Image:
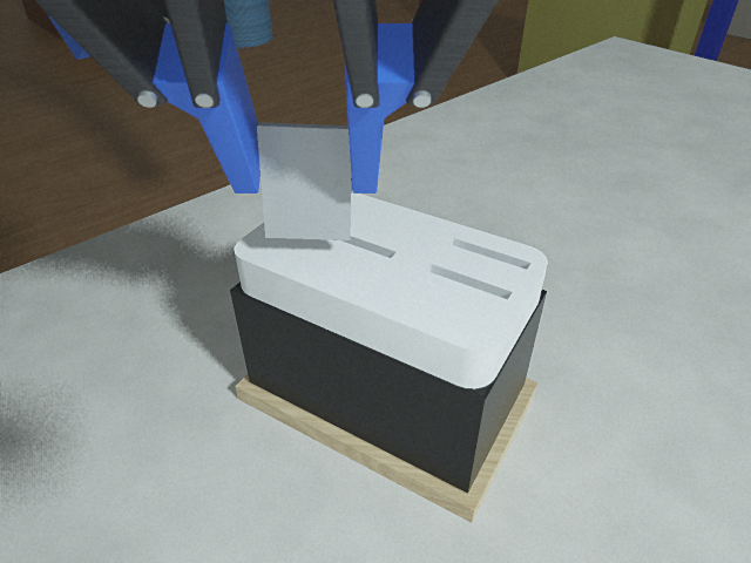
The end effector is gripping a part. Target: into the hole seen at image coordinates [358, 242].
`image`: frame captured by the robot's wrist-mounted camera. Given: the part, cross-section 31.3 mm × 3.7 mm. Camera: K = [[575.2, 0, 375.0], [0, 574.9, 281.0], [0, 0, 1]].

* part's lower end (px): (308, 237)
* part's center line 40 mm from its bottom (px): (305, 133)
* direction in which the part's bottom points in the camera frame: [-0.04, 0.83, 0.56]
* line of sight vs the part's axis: 60.3 degrees
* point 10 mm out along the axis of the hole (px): (357, 221)
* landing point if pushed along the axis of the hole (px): (310, 259)
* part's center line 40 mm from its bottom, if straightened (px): (298, 137)
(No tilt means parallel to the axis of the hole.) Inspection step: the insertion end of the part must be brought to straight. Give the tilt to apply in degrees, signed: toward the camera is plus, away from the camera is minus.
-4.9°
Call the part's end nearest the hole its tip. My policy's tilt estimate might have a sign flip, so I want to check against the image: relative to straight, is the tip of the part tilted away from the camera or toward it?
The tip is tilted toward the camera.
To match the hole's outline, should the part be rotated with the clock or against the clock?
with
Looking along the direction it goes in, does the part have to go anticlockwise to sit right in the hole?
No
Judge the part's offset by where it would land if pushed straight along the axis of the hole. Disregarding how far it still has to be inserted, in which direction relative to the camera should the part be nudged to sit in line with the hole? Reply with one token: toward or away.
away
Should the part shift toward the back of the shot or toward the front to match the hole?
Toward the back
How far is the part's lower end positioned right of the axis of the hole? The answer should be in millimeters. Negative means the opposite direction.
-19.2
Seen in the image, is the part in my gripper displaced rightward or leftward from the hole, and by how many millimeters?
Leftward, 19.2 mm
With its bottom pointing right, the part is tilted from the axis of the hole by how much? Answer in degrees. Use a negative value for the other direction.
-3.0
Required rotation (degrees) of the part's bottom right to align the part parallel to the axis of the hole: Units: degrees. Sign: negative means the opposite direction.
3.0
